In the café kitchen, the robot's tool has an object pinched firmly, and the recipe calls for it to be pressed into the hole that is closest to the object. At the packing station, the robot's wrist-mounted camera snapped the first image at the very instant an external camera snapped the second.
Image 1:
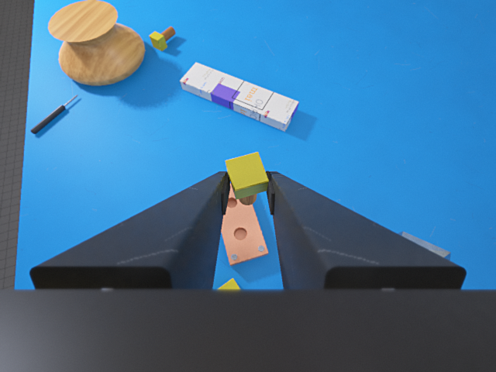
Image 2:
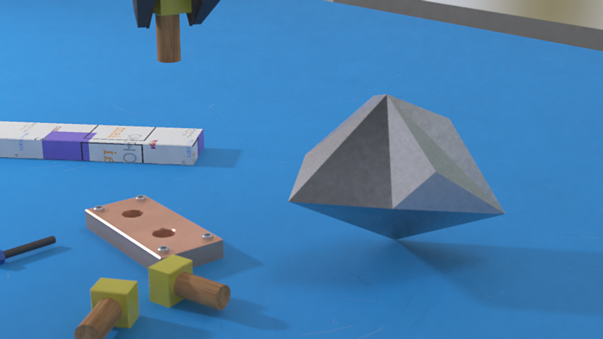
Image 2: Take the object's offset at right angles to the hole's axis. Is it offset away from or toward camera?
Away

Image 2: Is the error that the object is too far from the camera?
Yes

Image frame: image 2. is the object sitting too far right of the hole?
yes

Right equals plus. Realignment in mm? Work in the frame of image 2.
-6.0 mm
